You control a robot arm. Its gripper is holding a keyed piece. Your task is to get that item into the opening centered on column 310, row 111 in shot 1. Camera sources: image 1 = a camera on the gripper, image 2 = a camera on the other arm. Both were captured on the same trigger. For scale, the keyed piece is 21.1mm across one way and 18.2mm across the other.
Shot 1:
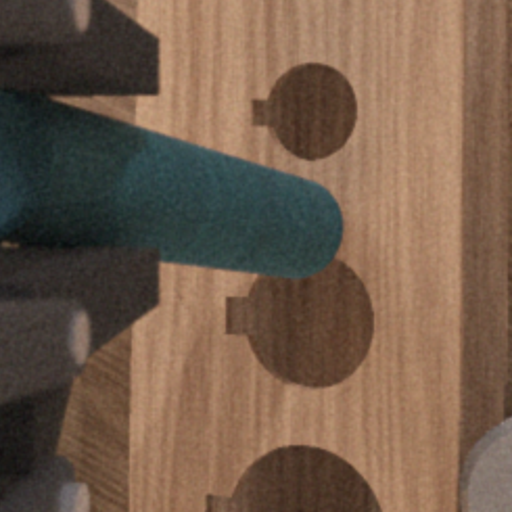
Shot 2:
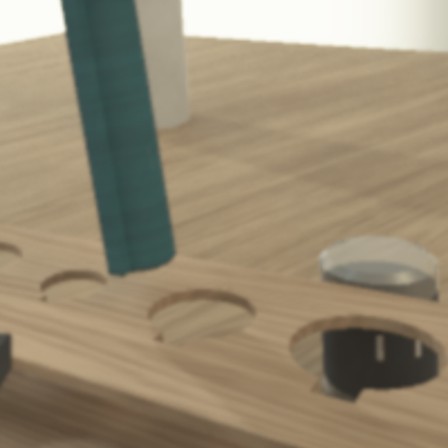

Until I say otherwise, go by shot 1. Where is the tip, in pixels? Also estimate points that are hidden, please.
(298, 228)
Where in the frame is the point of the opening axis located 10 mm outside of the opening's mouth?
(290, 107)
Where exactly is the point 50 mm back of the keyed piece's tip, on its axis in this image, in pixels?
(168, 200)
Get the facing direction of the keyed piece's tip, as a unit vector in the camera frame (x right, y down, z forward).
[0.45, 0.12, 0.89]
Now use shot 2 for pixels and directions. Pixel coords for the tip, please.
(142, 260)
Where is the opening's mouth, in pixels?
(73, 283)
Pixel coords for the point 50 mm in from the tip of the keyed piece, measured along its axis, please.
(109, 71)
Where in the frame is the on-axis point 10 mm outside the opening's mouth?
(69, 249)
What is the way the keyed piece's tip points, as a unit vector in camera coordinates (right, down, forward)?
[0.18, 0.97, 0.18]
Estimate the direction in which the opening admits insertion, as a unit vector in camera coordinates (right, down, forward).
[0.11, 0.97, 0.23]
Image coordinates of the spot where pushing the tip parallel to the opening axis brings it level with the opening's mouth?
(145, 296)
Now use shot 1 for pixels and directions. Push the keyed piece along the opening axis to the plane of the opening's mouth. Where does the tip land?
(318, 228)
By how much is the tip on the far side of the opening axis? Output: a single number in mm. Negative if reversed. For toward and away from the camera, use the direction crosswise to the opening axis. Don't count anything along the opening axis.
-4
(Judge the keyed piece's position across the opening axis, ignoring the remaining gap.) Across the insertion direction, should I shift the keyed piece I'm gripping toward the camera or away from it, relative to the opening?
I should shift it away from the camera.
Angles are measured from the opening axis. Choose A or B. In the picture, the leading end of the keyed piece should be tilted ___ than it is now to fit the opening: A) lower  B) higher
B
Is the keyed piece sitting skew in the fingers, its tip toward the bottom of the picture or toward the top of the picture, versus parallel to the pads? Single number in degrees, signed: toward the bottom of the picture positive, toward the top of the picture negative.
7
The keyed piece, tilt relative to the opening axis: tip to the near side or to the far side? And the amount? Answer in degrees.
Near side, 1°
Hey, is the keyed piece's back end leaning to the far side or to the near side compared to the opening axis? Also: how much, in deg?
Far side, 1°
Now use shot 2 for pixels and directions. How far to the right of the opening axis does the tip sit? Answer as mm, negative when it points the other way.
19
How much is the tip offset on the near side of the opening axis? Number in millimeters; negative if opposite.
12
